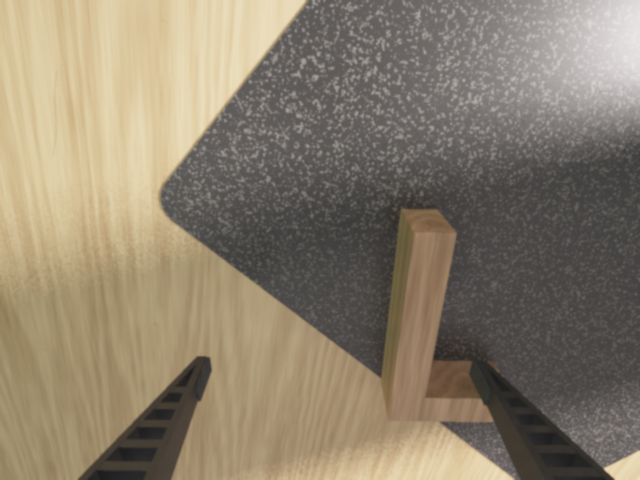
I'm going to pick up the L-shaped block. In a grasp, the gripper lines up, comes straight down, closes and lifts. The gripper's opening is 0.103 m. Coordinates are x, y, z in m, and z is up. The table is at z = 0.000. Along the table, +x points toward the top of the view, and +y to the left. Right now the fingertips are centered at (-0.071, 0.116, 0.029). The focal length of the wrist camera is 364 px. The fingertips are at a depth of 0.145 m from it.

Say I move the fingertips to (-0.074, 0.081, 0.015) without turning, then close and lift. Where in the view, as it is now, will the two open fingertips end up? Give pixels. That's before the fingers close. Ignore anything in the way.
(301, 344) and (538, 348)

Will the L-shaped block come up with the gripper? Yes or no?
Yes
